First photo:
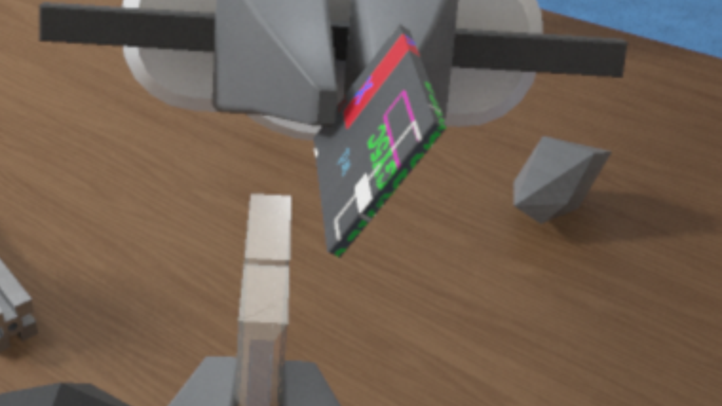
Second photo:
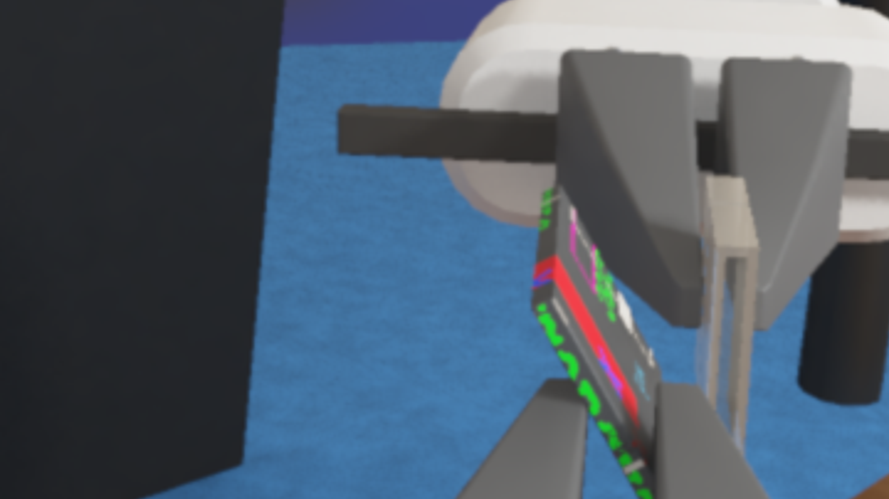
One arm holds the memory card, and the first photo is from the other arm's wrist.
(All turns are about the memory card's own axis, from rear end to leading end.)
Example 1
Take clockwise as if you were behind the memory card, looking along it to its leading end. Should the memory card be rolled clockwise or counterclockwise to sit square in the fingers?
clockwise
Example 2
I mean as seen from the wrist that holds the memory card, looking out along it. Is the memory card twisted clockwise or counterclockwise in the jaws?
counterclockwise
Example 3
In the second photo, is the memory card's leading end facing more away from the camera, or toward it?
away
